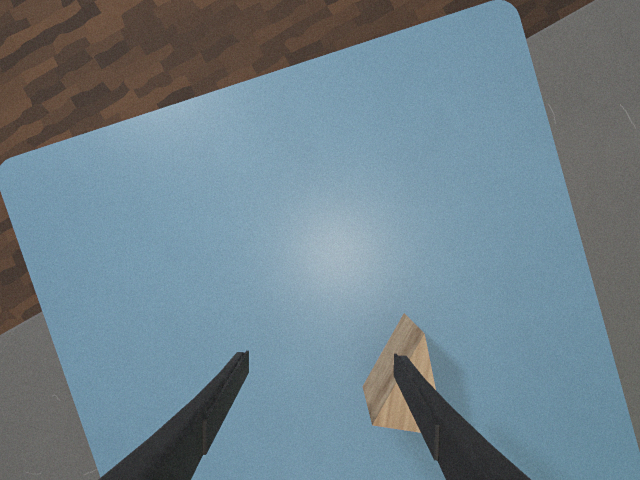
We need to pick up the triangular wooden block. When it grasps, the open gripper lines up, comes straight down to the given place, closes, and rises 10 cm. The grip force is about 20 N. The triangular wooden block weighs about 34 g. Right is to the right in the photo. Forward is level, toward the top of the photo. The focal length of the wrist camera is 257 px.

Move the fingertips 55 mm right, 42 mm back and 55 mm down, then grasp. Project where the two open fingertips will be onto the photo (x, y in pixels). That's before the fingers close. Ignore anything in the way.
[357, 382] and [454, 384]

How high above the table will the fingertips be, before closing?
30 mm

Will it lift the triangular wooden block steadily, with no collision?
Yes

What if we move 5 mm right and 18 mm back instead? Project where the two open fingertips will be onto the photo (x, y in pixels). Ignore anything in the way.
[260, 402] and [404, 405]

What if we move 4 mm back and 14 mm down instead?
[257, 355] and [385, 358]

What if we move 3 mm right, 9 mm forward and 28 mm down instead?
[268, 320] and [384, 322]
